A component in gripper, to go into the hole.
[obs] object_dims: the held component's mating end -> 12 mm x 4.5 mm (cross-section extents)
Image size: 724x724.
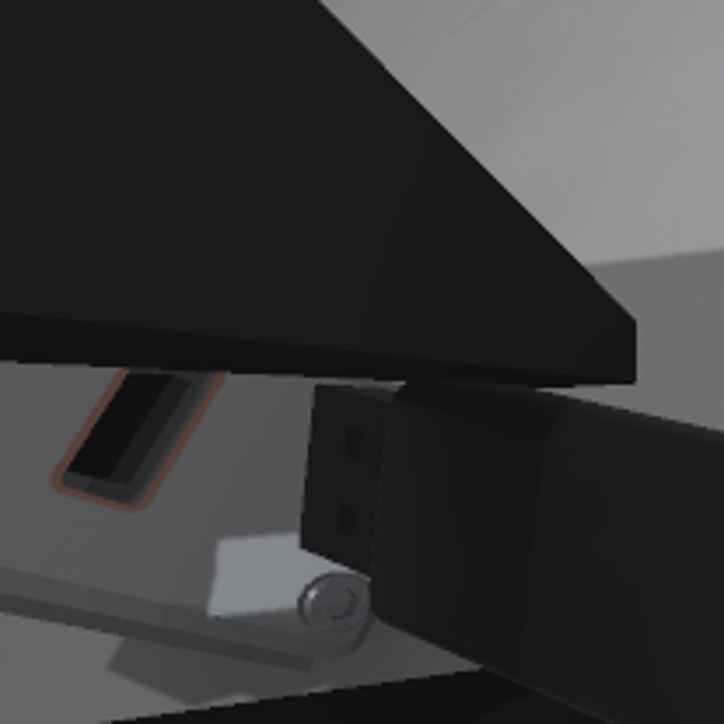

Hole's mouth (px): (142, 424)
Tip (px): (339, 466)
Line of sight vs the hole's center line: 18 degrees
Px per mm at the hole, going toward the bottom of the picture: 12.2
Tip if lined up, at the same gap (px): (290, 443)
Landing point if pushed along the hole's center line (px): (189, 444)
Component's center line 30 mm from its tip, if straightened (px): (607, 504)
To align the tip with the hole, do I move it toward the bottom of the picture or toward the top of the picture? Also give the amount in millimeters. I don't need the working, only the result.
Up, 1.1 mm
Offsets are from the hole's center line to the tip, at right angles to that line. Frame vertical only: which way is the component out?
Toward the bottom
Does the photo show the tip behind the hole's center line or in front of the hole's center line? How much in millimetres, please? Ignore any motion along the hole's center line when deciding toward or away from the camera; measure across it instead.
Behind, 3.3 mm
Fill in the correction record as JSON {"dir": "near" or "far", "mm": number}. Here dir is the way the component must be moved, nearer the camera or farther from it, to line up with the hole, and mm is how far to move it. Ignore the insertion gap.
{"dir": "near", "mm": 3.3}
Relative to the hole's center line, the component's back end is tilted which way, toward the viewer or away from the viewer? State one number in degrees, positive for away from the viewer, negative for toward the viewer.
3
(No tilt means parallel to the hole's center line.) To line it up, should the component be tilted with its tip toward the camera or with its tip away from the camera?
Tilt it 3° with its tip away from the camera.
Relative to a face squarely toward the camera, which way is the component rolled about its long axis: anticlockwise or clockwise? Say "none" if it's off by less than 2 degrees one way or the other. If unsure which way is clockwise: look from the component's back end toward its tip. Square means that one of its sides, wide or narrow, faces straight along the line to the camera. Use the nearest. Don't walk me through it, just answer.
Anticlockwise
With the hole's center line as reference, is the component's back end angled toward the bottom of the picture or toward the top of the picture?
Down
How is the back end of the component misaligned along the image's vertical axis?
Tilted down
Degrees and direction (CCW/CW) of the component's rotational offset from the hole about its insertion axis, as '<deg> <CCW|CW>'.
24 CCW
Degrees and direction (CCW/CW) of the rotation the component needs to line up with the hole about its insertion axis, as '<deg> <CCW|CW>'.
24 CW
